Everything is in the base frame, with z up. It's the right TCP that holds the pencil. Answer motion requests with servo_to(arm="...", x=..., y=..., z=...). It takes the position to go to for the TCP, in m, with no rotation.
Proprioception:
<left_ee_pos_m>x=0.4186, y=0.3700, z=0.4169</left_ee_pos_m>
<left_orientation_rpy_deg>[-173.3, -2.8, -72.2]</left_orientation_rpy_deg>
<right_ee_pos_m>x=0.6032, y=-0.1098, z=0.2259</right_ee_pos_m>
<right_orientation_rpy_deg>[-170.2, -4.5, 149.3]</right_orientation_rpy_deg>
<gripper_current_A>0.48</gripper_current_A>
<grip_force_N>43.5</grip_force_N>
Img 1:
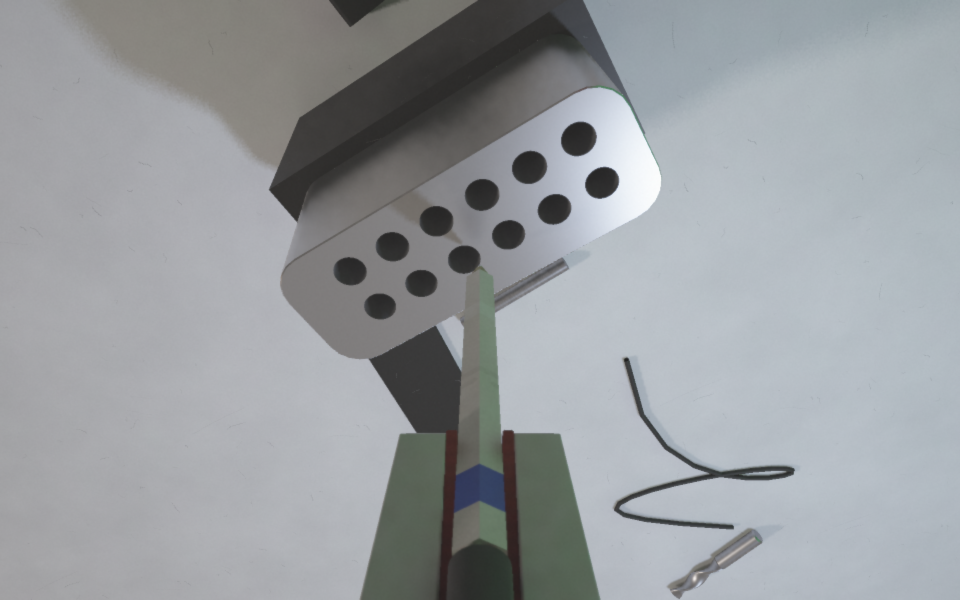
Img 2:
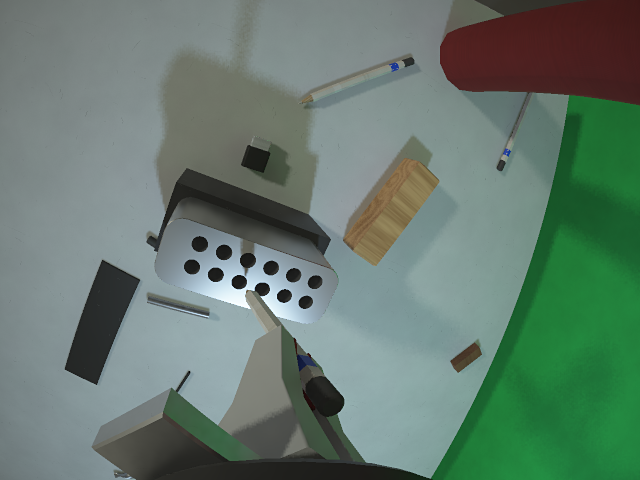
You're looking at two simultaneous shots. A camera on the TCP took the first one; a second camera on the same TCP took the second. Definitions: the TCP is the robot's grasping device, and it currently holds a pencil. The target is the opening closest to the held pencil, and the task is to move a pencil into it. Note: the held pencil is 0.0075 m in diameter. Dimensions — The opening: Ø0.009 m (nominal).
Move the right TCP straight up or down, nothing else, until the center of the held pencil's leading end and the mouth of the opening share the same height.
servo_to(arm="right", x=0.6032, y=-0.1098, z=0.2192)
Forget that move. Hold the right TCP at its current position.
servo_to(arm="right", x=0.6032, y=-0.1098, z=0.2259)
